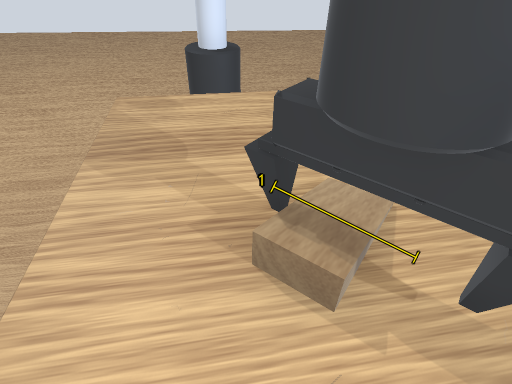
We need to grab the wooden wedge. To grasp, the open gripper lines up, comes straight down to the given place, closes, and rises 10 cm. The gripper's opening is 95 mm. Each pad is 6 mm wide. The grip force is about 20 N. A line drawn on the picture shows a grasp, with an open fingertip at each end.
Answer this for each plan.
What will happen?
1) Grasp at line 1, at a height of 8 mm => It's held firmly, and lifts cleanly.
